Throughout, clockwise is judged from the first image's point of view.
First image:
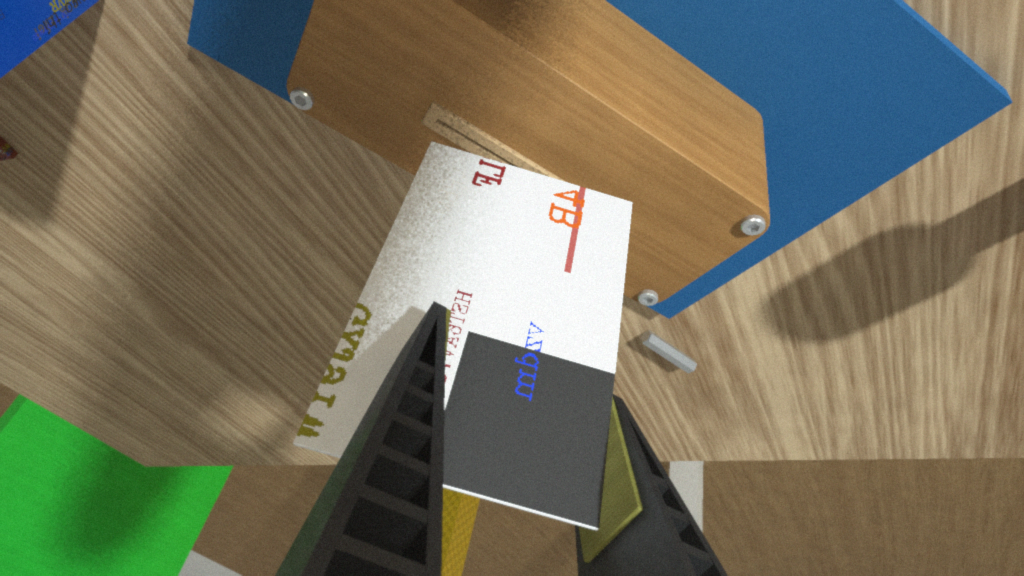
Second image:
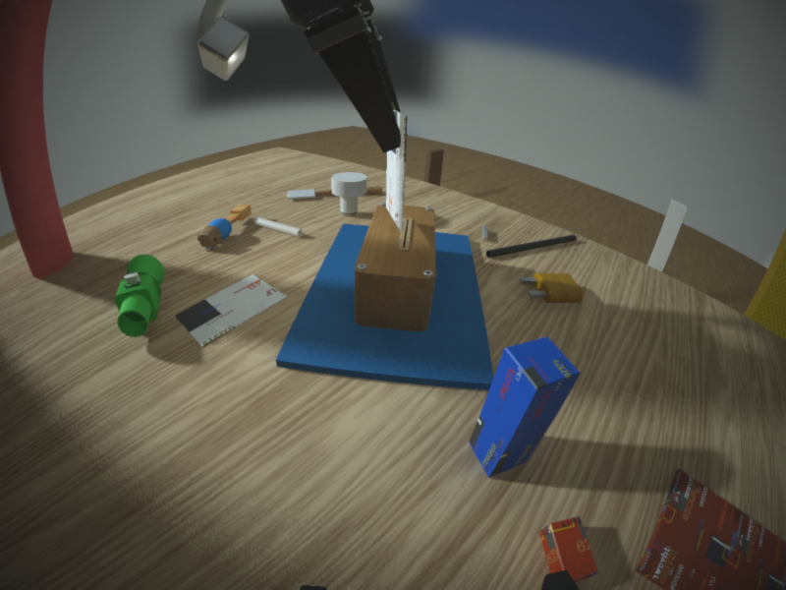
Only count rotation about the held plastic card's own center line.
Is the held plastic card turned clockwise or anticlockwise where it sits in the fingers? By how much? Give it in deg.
anticlockwise, 18°
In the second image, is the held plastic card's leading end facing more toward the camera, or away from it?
away
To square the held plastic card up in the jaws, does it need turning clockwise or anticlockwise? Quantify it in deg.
clockwise, 18°
